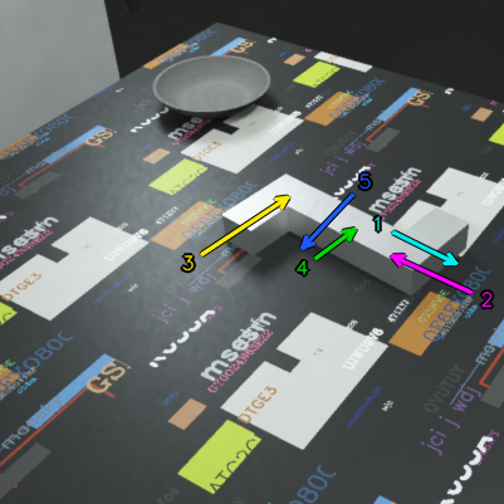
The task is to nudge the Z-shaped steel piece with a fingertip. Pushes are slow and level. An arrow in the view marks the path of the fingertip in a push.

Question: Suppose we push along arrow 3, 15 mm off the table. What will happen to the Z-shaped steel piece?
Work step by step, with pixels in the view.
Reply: The push goes from [202, 254] to [287, 197].
In the view, it goes mostly right.
The center of mass is at [344, 231].
The push's line passes above the center of mass.
Pushing right, above the center of mass, turns it clockwise.
Answer: It slides, and turns clockwise by about 25° (seen from above).
